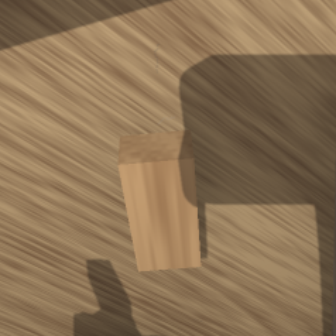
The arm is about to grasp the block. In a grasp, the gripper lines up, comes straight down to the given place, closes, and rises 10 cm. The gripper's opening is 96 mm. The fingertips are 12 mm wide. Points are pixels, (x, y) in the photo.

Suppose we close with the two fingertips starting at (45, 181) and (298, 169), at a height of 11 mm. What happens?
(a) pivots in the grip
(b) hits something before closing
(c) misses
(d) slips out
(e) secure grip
e
